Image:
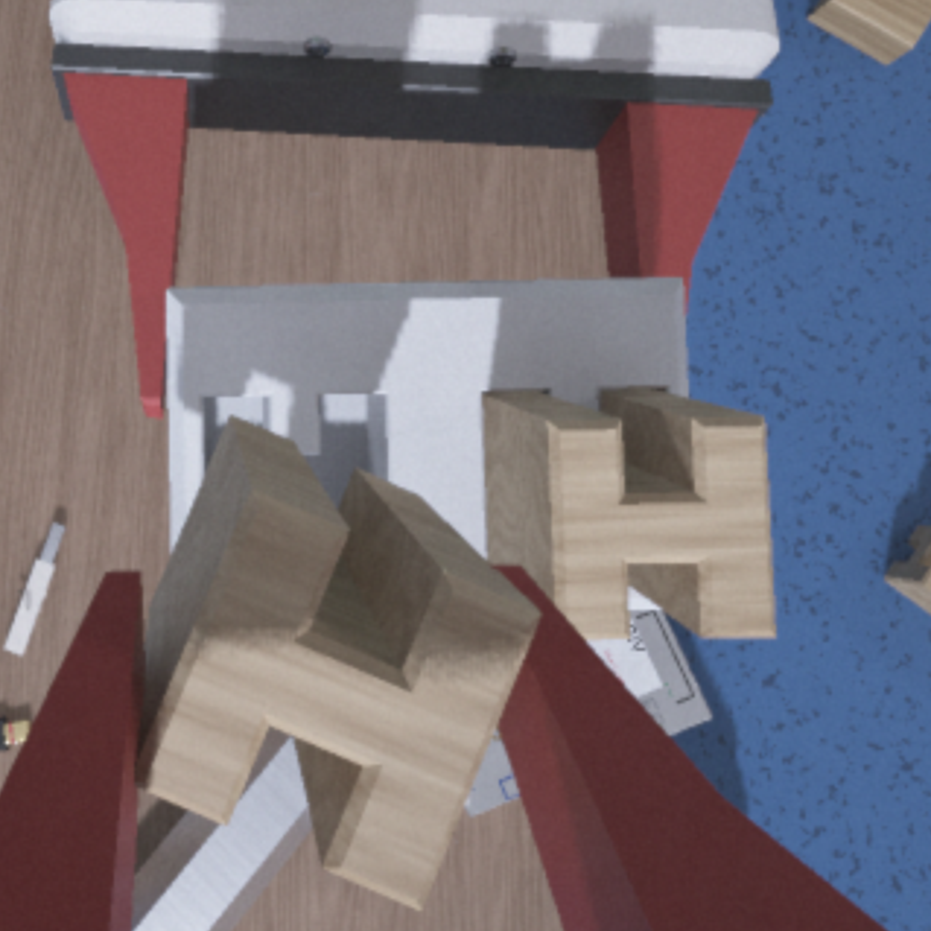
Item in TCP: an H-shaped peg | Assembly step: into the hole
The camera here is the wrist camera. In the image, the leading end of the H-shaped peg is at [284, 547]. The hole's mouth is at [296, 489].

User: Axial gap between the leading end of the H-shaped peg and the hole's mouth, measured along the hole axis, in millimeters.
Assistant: Unclear from nearly end-on: about 14 to 32 mm. A look from the side would help.
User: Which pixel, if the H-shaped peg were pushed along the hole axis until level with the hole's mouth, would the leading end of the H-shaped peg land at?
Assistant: [273, 513]
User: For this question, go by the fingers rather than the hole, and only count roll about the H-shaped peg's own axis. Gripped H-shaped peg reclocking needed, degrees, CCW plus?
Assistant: +24°
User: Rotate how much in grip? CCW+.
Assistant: +24°
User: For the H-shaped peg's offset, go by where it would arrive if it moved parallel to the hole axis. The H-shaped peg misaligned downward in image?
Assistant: Yes
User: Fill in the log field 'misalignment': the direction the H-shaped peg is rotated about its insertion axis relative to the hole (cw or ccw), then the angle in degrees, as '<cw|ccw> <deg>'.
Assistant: cw 24
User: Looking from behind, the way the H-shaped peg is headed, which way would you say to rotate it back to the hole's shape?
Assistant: Counterclockwise.
